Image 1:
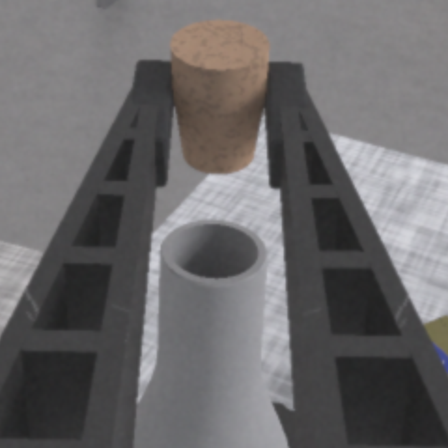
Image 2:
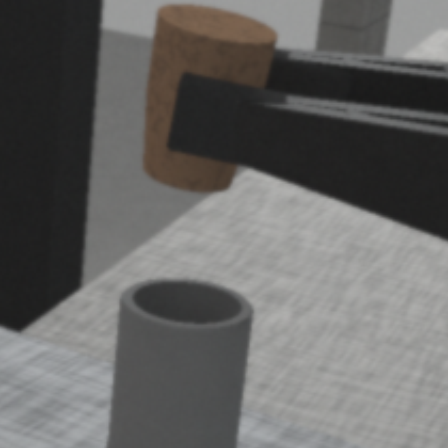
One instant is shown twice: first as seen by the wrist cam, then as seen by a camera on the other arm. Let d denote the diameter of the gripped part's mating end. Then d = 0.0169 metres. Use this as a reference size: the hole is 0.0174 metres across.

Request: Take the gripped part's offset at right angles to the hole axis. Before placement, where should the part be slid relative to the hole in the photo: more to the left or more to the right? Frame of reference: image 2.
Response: It should be slid more to the right.

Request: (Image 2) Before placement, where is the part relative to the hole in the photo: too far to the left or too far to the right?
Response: It's too far to the left.

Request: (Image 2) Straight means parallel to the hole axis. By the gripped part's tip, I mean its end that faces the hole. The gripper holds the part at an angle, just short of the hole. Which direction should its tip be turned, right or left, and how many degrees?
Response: Right, 5 degrees

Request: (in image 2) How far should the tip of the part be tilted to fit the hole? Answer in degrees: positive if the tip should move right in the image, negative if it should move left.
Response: +5°

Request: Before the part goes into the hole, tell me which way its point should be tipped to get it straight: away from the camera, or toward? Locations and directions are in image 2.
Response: Toward
